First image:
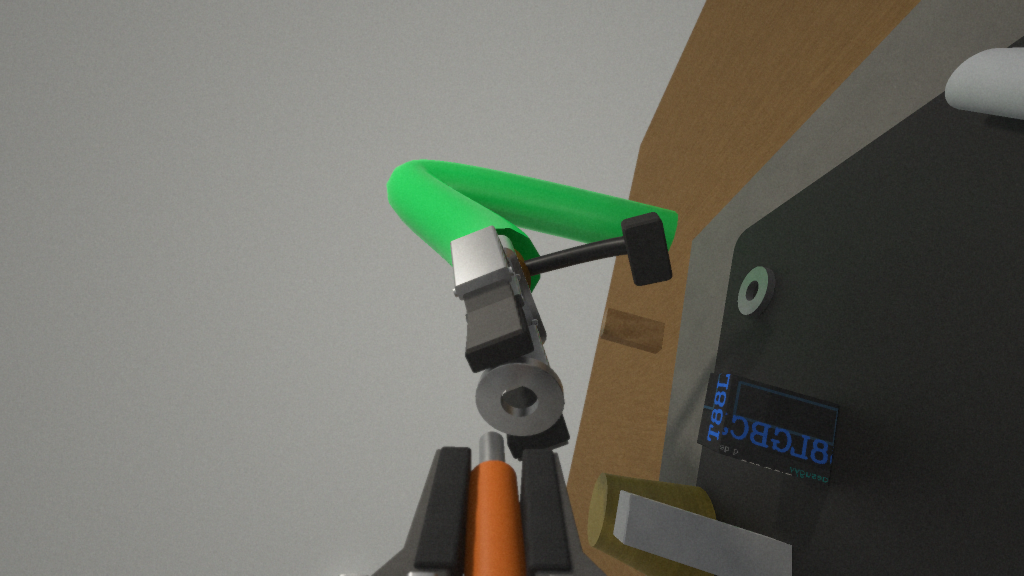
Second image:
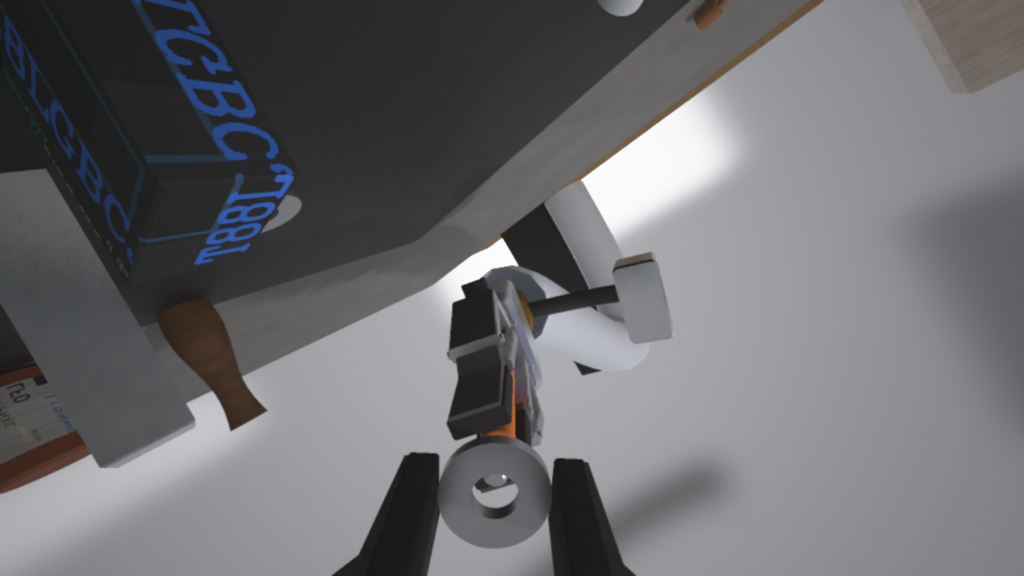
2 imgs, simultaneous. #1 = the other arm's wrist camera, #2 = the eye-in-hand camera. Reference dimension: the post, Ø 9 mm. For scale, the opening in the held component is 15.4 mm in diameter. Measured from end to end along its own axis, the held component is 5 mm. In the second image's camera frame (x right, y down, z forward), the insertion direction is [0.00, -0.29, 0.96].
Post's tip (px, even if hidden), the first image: (491, 439)
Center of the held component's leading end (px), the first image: (519, 401)
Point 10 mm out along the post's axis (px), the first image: (490, 421)
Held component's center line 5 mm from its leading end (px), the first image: (520, 393)
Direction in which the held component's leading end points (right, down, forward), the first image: [-0.08, 0.37, -0.92]
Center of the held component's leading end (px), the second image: (495, 486)
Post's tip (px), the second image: (495, 479)
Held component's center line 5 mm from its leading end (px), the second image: (495, 496)
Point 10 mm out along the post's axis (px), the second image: (494, 501)
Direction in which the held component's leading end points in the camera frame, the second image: [-0.02, -0.13, 0.99]
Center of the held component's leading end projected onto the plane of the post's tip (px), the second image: (497, 452)
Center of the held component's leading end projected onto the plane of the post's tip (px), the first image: (523, 427)
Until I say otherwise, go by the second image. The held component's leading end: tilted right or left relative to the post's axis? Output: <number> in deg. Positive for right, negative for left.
-1
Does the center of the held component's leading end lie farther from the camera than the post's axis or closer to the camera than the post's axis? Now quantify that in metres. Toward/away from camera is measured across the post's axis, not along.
0.0125 m closer
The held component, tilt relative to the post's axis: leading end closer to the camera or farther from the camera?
Farther
